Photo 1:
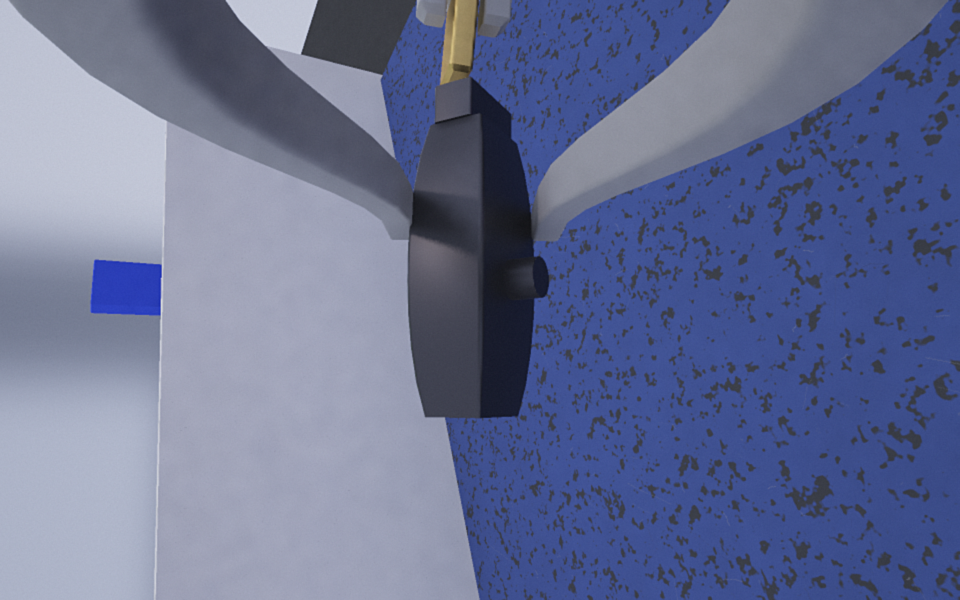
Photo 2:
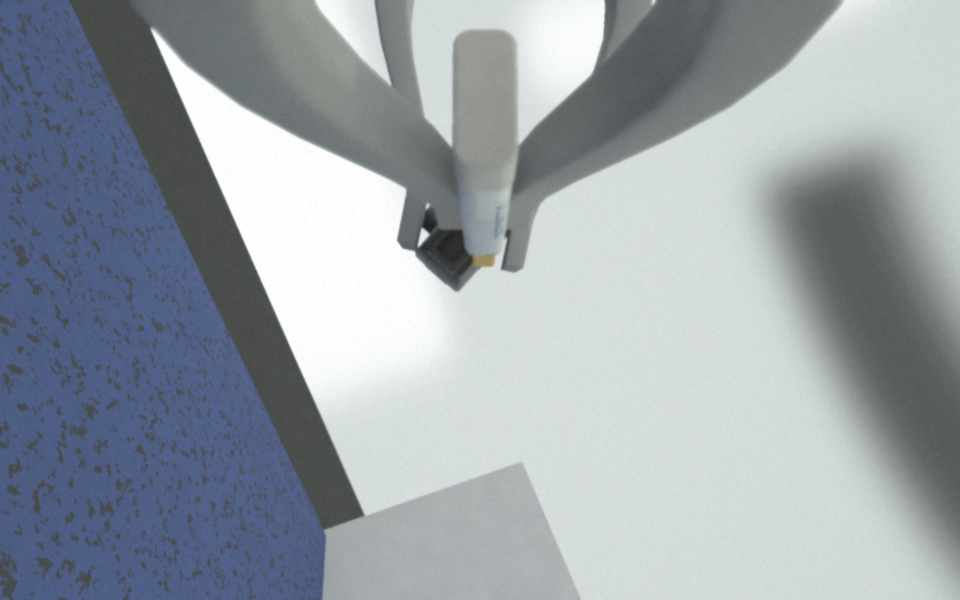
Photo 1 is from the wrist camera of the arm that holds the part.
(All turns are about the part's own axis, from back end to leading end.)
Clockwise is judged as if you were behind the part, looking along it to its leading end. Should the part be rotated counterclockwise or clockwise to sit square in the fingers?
Clockwise
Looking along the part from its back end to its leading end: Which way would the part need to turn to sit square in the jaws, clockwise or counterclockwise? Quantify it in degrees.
29 deg clockwise
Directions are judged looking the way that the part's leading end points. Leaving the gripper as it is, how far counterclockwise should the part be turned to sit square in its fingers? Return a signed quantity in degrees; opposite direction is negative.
-29
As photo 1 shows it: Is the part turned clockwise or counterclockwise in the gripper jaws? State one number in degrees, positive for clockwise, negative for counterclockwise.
-29
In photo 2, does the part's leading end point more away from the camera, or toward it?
Toward
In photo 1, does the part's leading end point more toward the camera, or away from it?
Away
